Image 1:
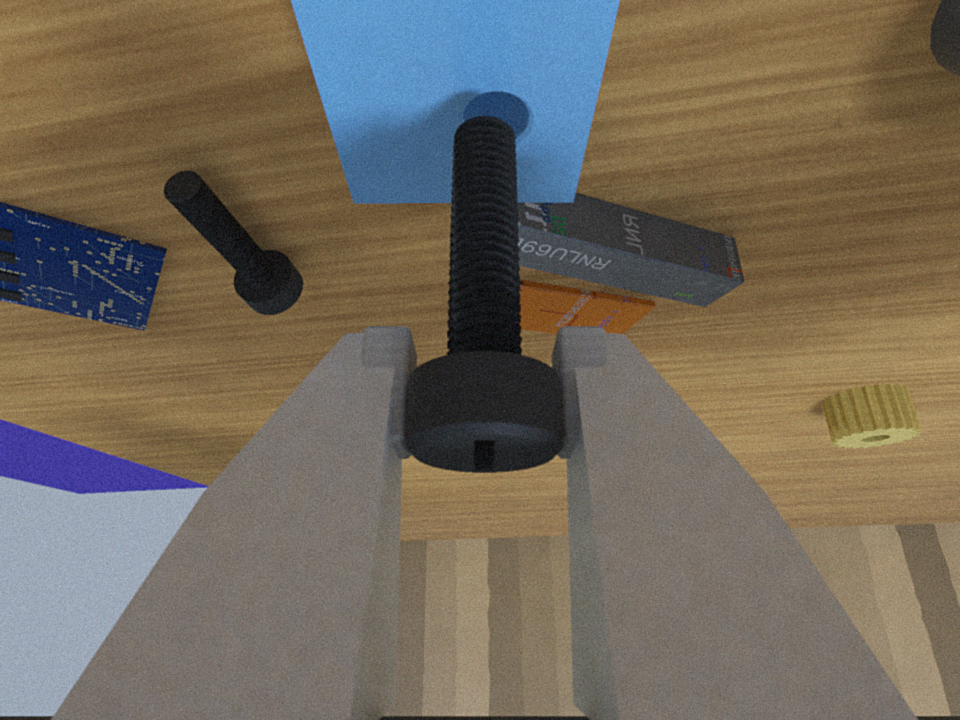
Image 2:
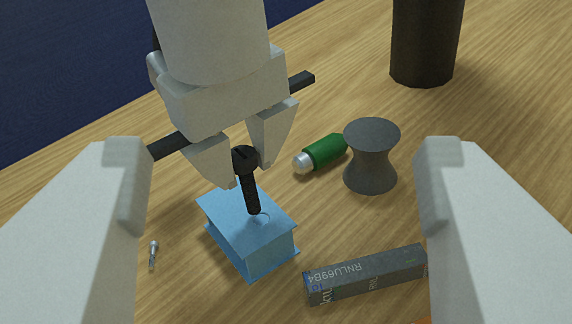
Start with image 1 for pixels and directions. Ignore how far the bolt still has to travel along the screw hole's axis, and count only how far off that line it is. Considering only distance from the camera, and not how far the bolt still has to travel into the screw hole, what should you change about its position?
Move it farther from the camera

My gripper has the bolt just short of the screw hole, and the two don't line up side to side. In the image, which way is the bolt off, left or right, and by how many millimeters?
Left, 2.0 mm

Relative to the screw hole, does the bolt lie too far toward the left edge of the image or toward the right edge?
It lies too far toward the left edge.
